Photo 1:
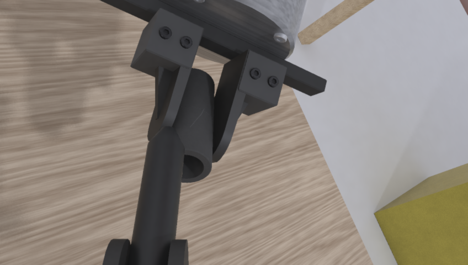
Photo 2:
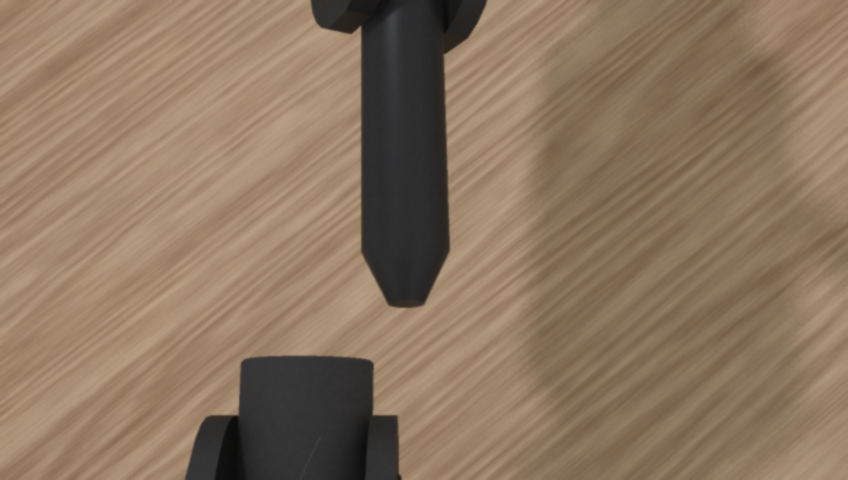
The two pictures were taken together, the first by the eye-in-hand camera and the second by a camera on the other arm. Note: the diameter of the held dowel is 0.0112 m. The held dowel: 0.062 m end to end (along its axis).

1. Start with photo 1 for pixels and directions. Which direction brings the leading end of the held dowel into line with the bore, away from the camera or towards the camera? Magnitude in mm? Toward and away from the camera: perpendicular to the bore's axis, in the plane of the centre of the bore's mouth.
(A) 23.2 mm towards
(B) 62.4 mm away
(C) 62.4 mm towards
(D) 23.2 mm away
D
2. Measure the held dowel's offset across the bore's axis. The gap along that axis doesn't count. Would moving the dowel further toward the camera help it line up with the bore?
No
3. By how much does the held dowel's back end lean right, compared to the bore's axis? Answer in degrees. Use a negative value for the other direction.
-0.5
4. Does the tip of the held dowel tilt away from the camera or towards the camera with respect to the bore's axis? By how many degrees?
towards, 4.7°
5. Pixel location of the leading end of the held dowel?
(168, 130)
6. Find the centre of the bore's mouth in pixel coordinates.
(185, 167)
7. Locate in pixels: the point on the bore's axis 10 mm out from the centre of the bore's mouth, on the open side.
(183, 189)
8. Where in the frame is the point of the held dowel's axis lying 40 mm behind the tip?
(152, 252)
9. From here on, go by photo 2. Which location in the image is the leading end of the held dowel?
(406, 304)
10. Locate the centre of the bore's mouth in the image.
(308, 360)
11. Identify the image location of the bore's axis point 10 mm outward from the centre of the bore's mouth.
(309, 291)
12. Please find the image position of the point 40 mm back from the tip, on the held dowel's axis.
(401, 16)
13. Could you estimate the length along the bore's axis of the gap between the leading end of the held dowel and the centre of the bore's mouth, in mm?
5.4 mm
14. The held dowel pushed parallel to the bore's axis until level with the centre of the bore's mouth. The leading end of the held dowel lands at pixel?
(406, 348)
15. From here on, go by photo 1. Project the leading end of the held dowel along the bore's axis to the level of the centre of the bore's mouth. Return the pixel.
(170, 118)
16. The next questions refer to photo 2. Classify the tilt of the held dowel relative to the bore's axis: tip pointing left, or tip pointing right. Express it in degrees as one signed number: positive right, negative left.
0.8
